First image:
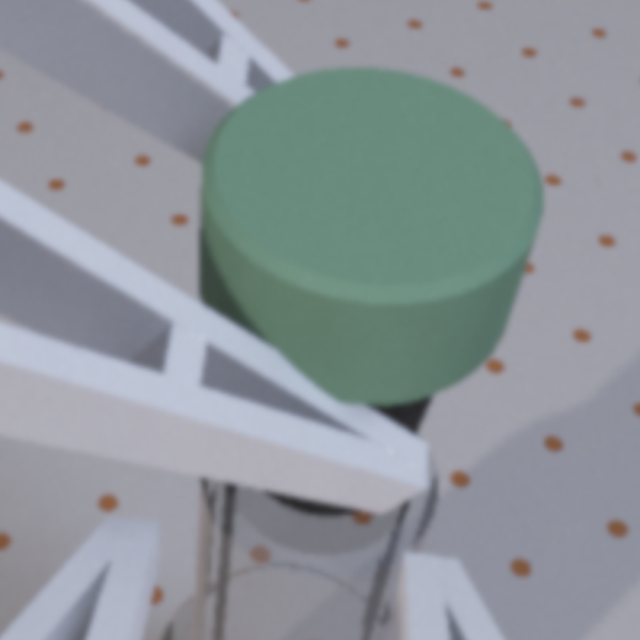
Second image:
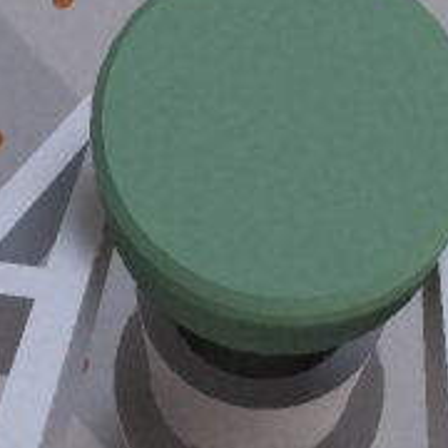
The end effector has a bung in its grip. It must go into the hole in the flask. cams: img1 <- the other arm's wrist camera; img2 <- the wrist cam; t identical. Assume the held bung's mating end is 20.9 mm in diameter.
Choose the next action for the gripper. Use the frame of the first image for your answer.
It's lined up and straight, so guide it straight in.

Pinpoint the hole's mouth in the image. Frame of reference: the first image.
(319, 475)

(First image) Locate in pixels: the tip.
(323, 450)

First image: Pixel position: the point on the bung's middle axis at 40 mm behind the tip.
(371, 178)

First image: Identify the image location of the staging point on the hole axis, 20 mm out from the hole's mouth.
(339, 362)

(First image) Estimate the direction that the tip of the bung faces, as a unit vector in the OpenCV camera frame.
[-0.02, 0.61, 0.80]

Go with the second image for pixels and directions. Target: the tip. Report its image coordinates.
(264, 265)

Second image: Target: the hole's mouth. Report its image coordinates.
(262, 277)

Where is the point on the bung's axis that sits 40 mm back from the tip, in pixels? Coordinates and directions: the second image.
(285, 120)

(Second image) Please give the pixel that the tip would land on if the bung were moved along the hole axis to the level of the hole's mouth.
(262, 277)

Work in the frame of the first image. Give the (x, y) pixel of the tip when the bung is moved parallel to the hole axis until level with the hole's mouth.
(319, 475)
